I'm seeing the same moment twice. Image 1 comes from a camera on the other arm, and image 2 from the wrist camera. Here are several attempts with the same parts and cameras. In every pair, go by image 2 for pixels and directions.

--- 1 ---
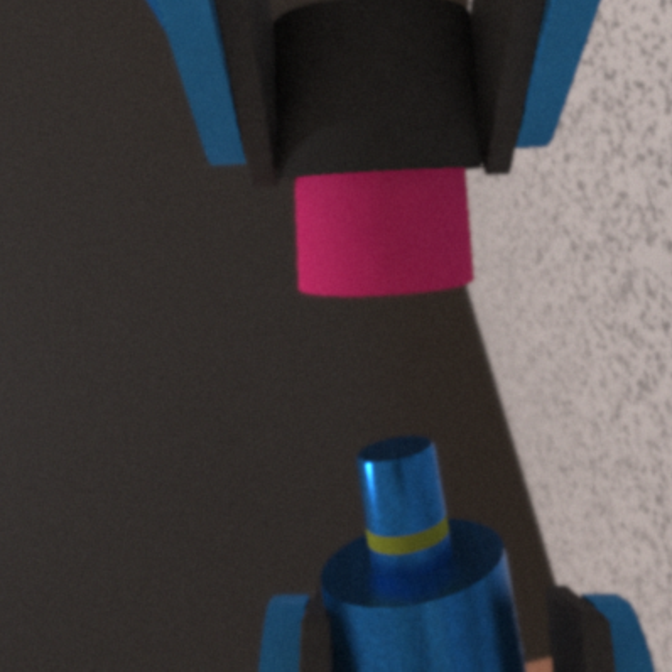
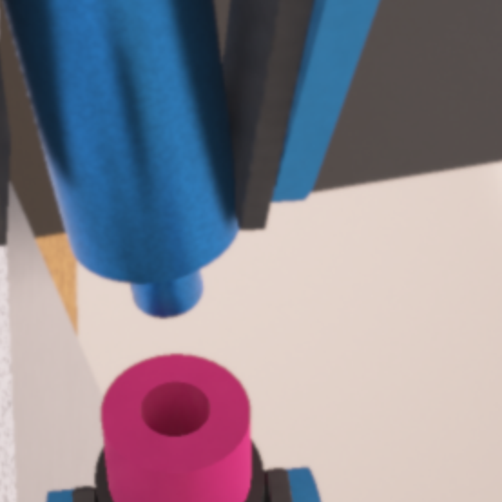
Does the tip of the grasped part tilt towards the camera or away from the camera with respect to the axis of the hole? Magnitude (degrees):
away, 3.3 deg
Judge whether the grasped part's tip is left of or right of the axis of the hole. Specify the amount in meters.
0.0000 m
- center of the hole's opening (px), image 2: (175, 408)
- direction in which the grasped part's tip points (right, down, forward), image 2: [0.16, 0.84, 0.51]

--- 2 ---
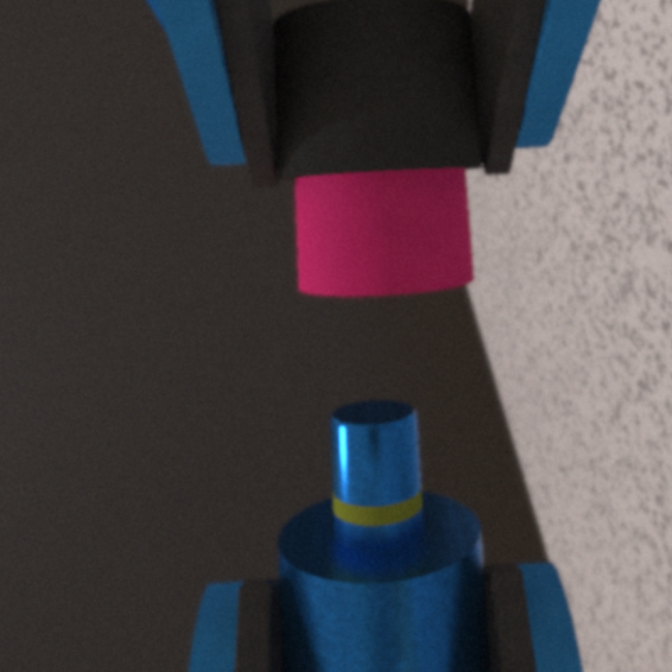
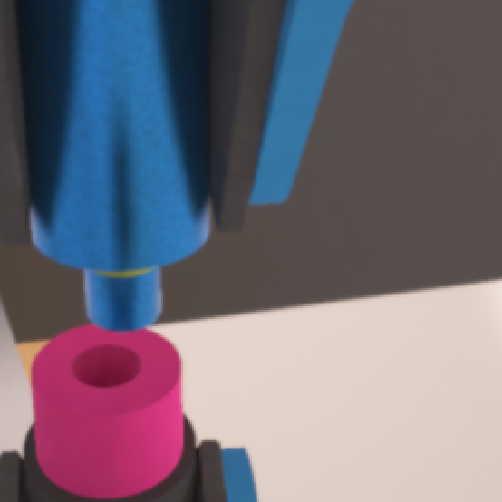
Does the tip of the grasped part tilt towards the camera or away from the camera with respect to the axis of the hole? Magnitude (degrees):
0.0 deg
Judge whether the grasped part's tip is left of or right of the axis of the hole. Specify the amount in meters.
right, 0.0019 m
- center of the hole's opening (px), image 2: (106, 365)
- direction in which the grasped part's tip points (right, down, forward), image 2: [0.02, 0.95, 0.32]

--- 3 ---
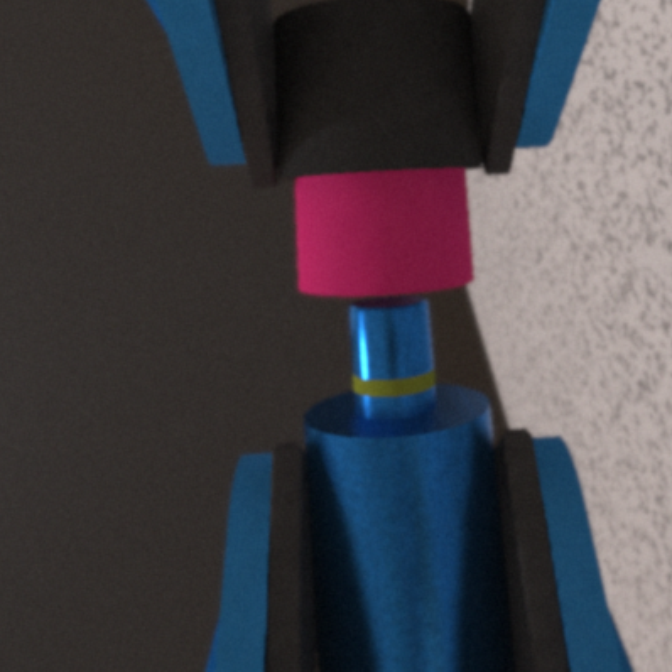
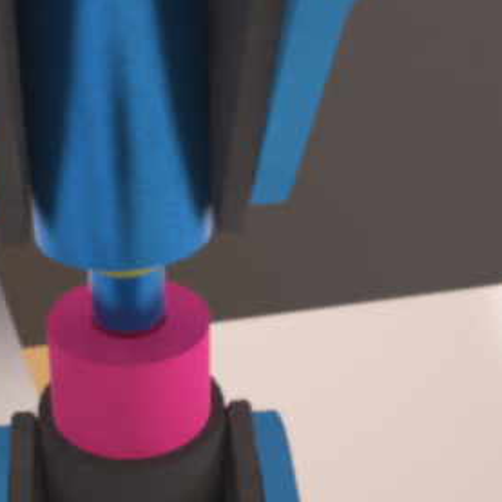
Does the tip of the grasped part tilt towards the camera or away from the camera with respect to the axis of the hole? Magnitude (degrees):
away, 0.7 deg
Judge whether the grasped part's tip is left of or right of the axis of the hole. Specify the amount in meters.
right, 0.0001 m
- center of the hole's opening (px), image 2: (128, 317)
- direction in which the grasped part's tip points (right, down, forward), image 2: [0.05, 0.94, 0.33]
